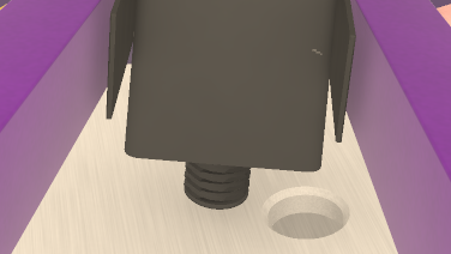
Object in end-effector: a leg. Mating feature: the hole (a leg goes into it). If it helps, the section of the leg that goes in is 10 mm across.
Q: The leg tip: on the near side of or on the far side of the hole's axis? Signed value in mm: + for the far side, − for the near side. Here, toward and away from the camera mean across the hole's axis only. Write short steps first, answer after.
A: Leading end at x=215, y=192, hole at x=305, y=211
Gap along the axis ≈ 1.3 mm
Pushed straight in, it lands at x=216, y=199
Its miss has a component of 15.6 px to the far side
Scale that way ≈ 4.02 px/mm
Offset = 15.6 / 4.02 = 3.9 mm
Answer: +3.9
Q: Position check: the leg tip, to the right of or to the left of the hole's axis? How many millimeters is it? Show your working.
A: Leading end at x=215, y=192, hole at x=305, y=211
Gap along the axis ≈ 1.3 mm
Pushed straight in, it lands at x=216, y=199
Its miss has a component of 88.0 px left
Scale that way ≈ 6.79 px/mm
Offset = 88.0 / 6.79 = 13.0 mm
Answer: 13.0 mm left
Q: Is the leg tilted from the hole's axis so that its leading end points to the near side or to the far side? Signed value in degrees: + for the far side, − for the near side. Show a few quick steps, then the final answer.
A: If it were straight, the leg would be seen about 55° from end-on
It's seen about 57° from end-on
Its upper end leans 57 - 55 = 2° to the far side, so its leading end points to the near side
Answer: -2
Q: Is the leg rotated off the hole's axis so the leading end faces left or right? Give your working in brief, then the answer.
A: Leading end at x=215, y=192
20 mm back along its center line: x=226, y=73
If it were straight, that would be at x=206, y=75
The difference has a component of 19.4 px right
At about 7.02 px/mm, that's 19.4 / 7.02 = 2.8 mm
Its upper end leans asin(2.8 / 20) = 8° that way, so its leading end points left
Answer: left
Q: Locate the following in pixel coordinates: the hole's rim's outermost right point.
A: x=343, y=210
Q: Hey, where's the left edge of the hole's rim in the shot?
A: x=267, y=213
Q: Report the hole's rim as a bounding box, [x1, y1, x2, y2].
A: [267, 190, 343, 235]
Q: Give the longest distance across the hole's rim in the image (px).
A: 76
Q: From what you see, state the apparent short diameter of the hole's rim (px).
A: 45
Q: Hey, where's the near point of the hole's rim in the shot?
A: x=308, y=235
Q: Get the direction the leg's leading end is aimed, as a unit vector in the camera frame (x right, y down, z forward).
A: [-0.04, 0.92, 0.39]
